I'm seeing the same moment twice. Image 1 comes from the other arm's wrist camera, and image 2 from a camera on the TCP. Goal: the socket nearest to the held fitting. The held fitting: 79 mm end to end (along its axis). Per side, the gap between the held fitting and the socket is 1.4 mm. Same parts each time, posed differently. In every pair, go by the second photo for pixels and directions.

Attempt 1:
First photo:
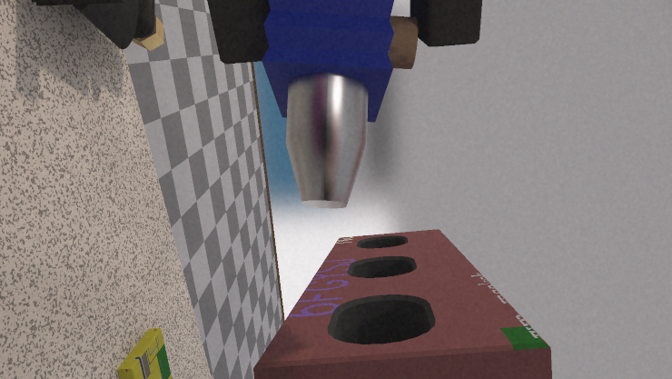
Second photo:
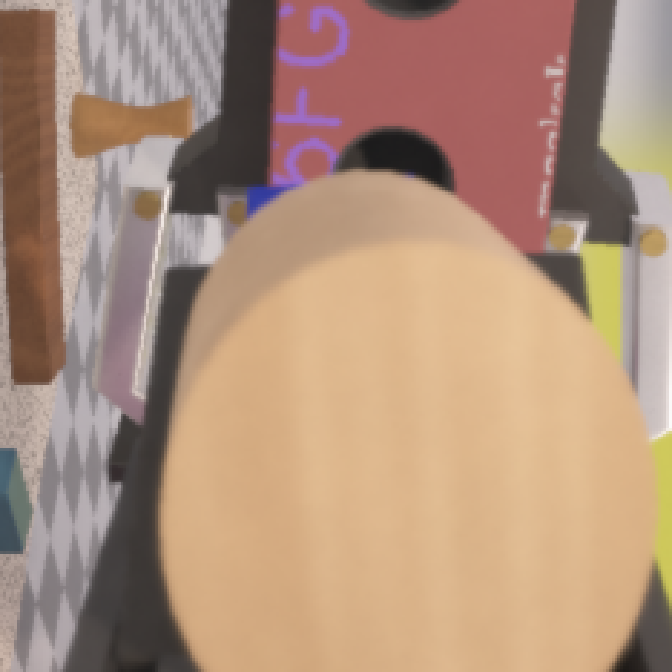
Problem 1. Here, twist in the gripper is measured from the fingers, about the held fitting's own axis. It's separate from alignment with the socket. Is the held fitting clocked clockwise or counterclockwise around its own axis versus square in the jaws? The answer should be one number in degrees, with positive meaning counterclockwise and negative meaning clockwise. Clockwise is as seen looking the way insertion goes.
+1
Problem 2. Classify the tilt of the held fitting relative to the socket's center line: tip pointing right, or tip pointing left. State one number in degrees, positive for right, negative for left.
-6
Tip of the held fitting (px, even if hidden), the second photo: (327, 263)
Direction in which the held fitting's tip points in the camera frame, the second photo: [-0.16, -0.26, 0.95]

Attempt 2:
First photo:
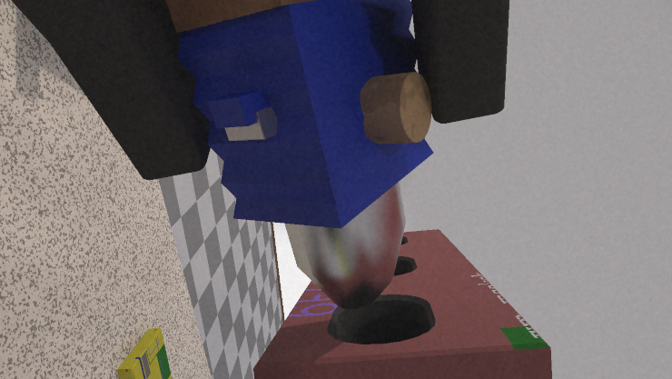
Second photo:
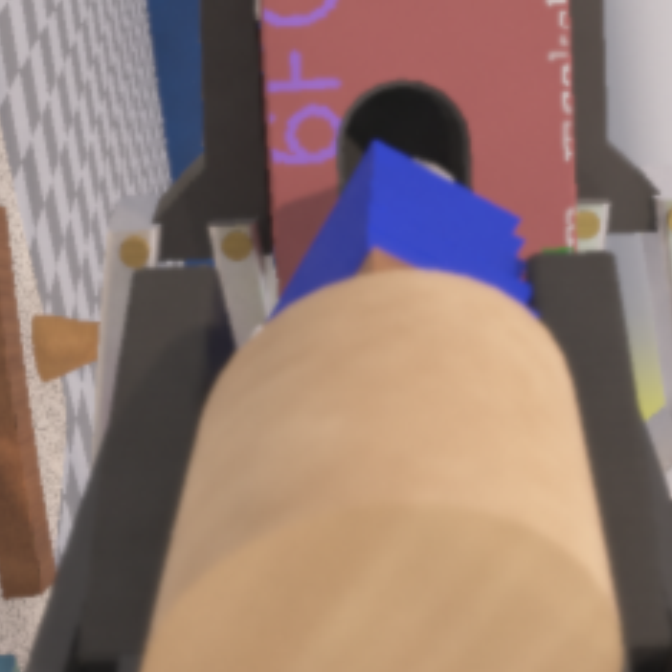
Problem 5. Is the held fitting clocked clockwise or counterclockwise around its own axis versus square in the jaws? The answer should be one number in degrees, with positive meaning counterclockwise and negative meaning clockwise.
-32
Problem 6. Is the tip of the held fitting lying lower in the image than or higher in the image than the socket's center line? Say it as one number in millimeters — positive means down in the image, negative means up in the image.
+2.7
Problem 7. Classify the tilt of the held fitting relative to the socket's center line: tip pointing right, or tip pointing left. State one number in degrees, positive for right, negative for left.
+5
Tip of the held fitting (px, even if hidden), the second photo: (391, 205)
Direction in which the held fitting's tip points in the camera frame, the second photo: [-0.03, -0.50, 0.87]

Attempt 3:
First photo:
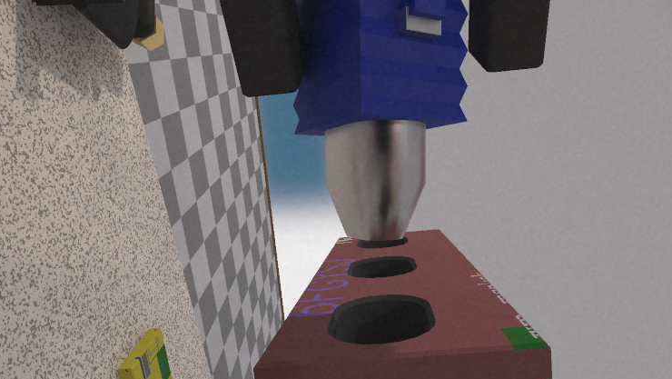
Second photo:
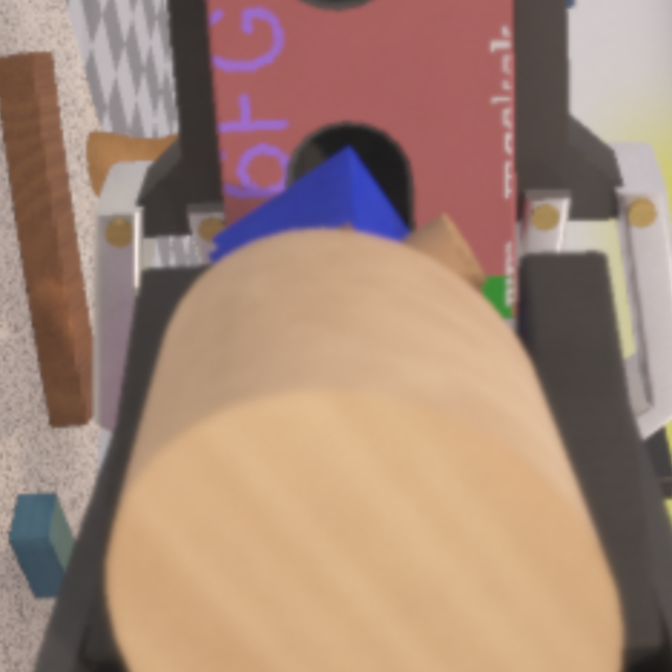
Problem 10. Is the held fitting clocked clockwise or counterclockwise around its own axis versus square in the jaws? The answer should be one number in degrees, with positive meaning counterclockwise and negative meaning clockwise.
+31
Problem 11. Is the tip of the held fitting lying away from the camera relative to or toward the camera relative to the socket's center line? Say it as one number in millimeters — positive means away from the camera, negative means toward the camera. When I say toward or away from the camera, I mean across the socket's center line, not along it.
-1.8
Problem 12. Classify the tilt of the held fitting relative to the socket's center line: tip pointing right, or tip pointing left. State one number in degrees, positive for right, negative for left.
-4
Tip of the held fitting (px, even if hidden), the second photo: (344, 233)
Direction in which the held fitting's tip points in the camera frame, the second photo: [-0.10, -0.39, 0.92]

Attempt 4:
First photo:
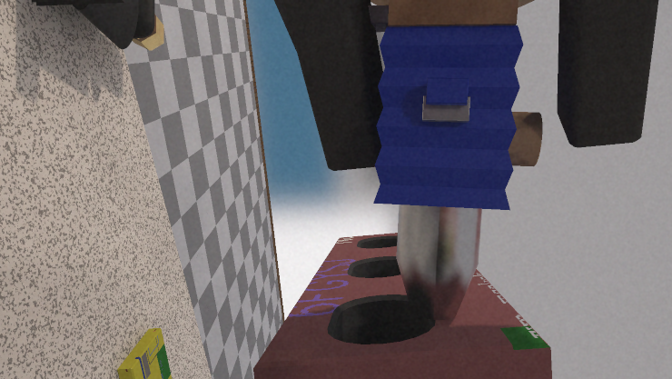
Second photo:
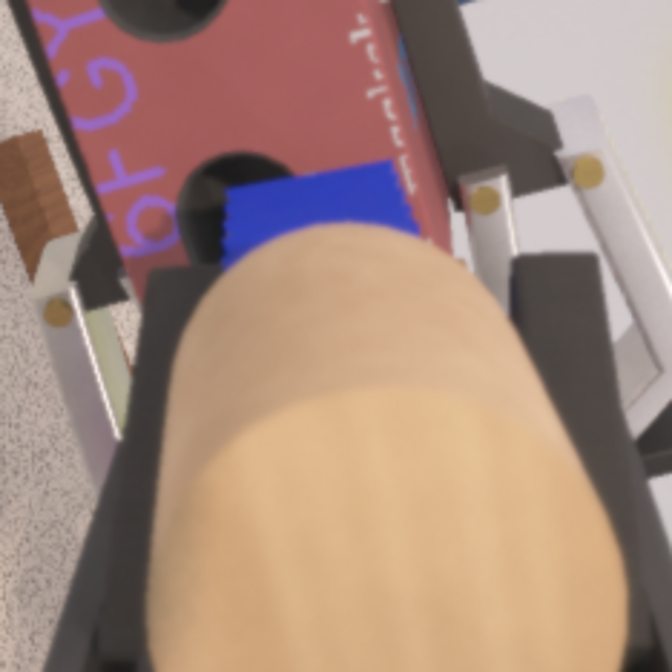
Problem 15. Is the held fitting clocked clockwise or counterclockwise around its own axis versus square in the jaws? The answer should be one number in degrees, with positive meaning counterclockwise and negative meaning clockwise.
+6
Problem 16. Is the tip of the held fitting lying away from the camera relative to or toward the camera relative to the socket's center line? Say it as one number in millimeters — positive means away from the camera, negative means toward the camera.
-4.3
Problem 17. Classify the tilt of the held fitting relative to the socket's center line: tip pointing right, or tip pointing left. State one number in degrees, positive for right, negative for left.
-6
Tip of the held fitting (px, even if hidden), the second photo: (321, 231)
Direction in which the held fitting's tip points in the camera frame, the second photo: [-0.15, -0.39, 0.91]

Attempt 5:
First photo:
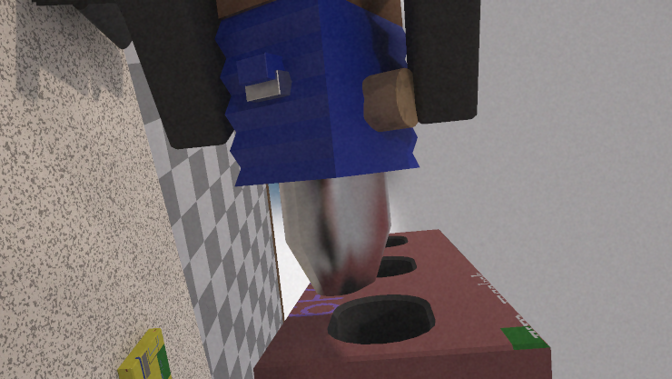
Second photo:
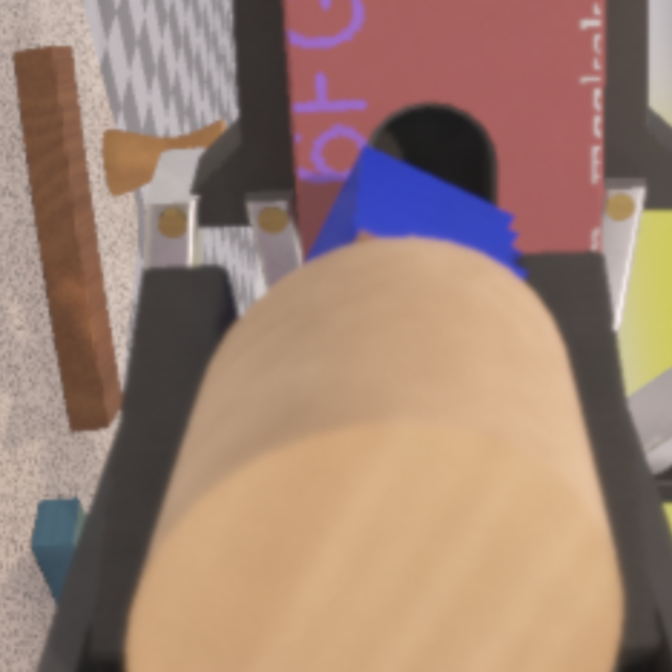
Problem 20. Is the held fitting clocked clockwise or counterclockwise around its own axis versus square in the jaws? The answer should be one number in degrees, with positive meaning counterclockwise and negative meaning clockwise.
-28
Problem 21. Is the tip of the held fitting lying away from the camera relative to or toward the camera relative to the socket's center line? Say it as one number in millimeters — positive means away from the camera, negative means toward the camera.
+1.2
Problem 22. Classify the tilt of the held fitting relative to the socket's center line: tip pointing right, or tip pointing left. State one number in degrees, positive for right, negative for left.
0
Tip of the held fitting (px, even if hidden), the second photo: (390, 223)
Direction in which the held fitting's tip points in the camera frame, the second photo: [-0.03, -0.42, 0.91]
